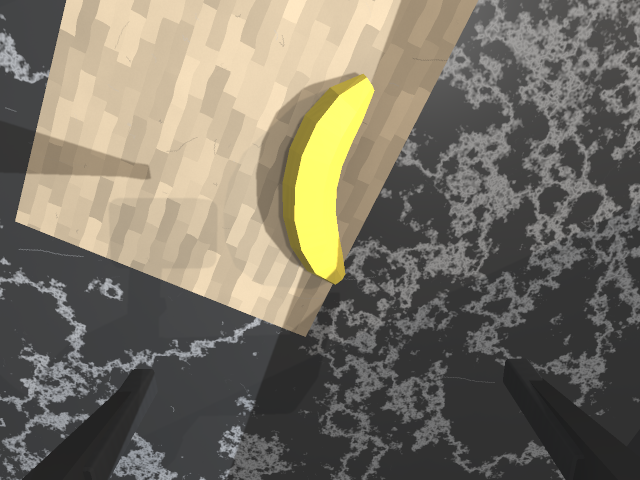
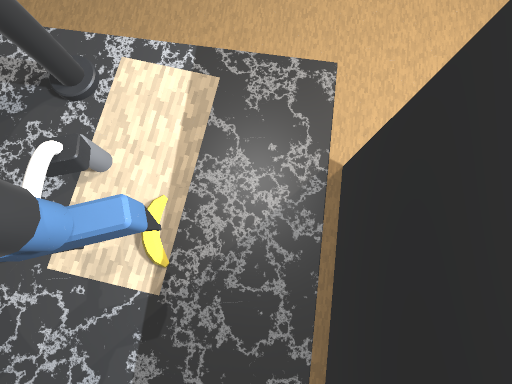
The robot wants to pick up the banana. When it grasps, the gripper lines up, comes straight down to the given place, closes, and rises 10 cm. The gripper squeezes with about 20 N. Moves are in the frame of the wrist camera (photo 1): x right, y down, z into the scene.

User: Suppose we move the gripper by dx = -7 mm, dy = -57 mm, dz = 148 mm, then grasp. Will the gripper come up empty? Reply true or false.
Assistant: false

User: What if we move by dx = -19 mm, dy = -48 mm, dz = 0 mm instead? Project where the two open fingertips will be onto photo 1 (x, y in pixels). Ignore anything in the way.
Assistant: (85, 203) and (431, 192)

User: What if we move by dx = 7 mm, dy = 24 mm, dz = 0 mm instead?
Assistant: (180, 468) and (527, 459)
